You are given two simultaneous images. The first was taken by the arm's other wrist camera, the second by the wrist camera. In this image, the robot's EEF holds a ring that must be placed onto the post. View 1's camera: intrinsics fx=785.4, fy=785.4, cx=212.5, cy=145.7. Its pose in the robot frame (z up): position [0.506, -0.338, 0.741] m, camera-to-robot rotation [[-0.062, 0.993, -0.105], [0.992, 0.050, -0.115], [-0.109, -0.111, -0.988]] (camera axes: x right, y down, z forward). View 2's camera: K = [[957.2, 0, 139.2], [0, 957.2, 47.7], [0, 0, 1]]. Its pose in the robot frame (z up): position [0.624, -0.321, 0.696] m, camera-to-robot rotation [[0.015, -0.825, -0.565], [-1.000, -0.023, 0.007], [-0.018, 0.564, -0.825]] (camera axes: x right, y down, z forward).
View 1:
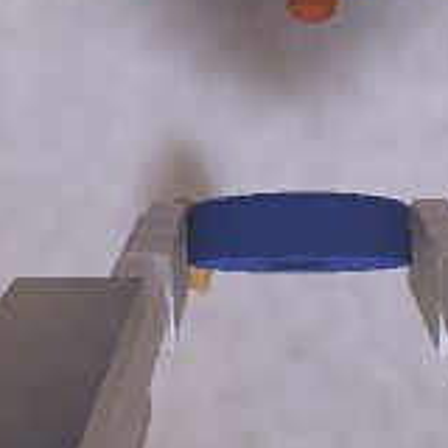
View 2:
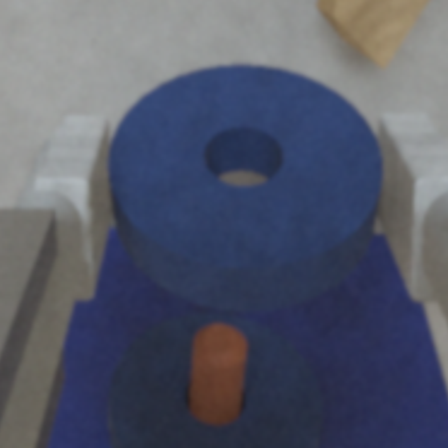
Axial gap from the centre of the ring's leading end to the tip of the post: 44.5 mm
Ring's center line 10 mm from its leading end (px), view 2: [243, 163]
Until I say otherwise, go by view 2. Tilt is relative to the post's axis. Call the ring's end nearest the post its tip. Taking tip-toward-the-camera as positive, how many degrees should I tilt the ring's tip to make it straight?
7 degrees
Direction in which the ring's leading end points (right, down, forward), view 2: [0.06, 0.75, 0.65]
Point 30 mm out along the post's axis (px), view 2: [230, 239]
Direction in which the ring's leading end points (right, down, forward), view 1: [0.00, -0.97, 0.23]
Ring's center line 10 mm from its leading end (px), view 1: [298, 255]
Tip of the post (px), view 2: [220, 339]
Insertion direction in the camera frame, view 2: [-0.02, 0.83, 0.56]
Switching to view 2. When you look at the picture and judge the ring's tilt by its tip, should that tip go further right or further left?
The tip should go further left.
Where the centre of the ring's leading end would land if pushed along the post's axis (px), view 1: [307, 14]
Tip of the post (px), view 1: [311, 19]
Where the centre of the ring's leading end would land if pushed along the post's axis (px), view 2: [226, 354]
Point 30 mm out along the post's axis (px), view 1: [304, 147]
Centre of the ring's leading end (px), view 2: [242, 199]
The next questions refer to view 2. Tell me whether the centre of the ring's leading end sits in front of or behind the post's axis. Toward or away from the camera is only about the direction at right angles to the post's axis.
In front
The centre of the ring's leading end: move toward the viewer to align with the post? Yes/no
No
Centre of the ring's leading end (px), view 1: [297, 210]
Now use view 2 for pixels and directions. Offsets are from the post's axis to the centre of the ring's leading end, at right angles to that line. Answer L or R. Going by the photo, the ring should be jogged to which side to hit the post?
L
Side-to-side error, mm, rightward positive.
1.5 mm
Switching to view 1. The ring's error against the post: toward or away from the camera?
Toward
